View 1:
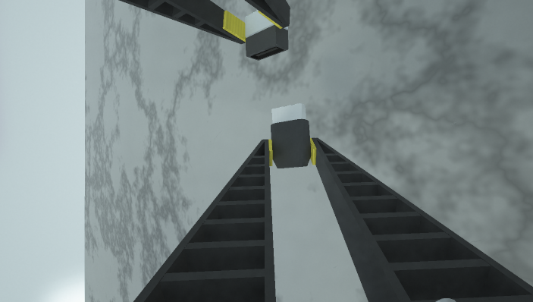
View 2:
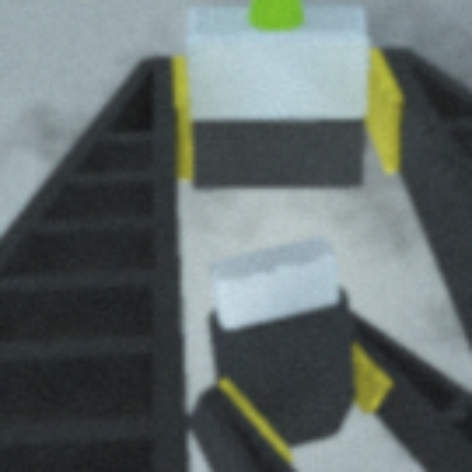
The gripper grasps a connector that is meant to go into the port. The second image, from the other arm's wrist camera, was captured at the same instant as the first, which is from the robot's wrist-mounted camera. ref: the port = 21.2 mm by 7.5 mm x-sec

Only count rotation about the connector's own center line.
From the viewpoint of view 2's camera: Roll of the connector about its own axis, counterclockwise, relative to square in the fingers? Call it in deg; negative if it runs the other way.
-29
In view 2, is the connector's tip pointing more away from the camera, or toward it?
Toward
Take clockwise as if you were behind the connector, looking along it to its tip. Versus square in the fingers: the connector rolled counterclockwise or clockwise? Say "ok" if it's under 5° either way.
Counterclockwise
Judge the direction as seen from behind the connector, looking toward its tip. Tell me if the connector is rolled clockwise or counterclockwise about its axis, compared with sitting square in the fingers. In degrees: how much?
29° counterclockwise
